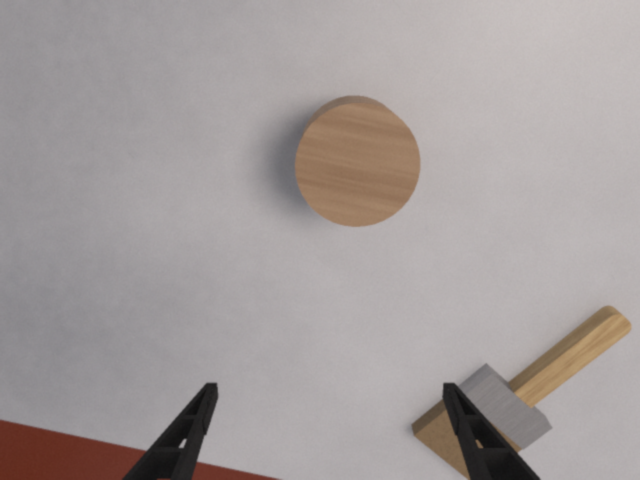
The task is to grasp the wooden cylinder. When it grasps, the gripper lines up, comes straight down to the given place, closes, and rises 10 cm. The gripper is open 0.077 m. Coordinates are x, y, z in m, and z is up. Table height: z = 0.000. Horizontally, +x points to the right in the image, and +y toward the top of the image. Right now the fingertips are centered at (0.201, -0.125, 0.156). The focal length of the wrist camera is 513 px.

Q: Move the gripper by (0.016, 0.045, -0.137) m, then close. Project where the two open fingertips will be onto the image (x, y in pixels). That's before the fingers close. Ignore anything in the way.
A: (289, 174) and (426, 173)

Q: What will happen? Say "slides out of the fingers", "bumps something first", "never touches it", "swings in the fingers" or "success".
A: success
